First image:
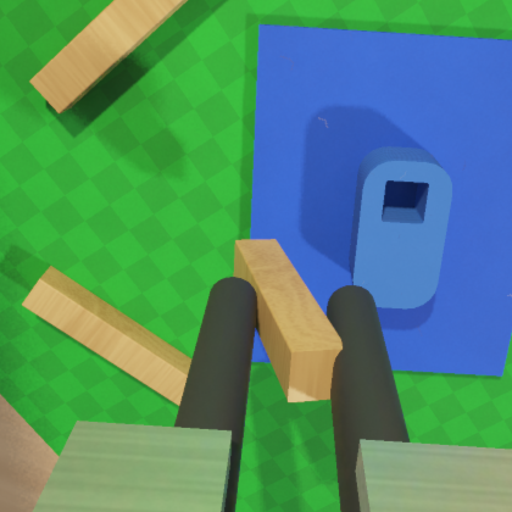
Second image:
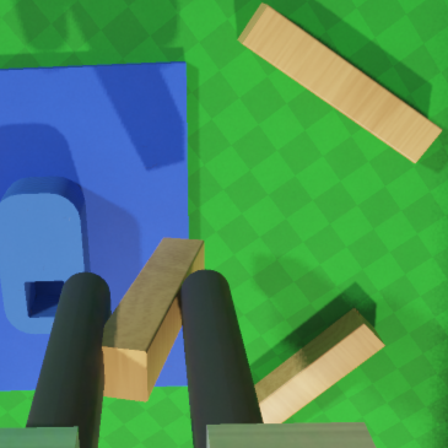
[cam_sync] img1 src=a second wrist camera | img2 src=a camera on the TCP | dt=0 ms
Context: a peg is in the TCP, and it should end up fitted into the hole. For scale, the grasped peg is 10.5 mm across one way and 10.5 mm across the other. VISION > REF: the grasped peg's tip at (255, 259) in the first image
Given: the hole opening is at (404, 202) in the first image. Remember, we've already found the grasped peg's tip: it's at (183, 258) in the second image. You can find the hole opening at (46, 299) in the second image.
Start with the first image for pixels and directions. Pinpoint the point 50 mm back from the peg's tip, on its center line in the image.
(309, 361)

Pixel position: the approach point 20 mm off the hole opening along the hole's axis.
(417, 228)

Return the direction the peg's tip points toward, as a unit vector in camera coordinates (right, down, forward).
[-0.24, -0.41, 0.88]

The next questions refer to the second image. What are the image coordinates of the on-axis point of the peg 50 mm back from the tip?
(127, 359)

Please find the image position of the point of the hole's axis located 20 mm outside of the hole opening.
(35, 335)

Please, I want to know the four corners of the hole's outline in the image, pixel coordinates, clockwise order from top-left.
(23, 281), (64, 280), (67, 316), (28, 317)

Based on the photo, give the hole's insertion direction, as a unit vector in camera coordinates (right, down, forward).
[0.01, -0.41, 0.91]

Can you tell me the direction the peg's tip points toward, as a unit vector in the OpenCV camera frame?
[0.27, -0.40, 0.88]

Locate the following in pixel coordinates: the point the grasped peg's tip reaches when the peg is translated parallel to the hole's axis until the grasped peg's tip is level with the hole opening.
(182, 245)

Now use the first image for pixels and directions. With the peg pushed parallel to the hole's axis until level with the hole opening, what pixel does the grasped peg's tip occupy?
(256, 246)

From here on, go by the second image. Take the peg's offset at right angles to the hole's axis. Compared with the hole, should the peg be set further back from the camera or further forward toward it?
Further back

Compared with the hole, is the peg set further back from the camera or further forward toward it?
Further forward

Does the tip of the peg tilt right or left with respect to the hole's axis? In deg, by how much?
right, 15 deg

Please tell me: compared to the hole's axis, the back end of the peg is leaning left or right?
left

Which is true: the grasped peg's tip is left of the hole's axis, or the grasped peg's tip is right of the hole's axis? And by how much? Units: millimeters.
right, 34.2 mm

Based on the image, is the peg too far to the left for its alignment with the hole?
No

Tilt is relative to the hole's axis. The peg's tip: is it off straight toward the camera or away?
Toward, by 2°.

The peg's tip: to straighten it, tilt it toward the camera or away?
Away, by 2°.

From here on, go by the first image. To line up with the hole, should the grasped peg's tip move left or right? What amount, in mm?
right, 39.3 mm

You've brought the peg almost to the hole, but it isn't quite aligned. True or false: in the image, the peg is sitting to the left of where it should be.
True
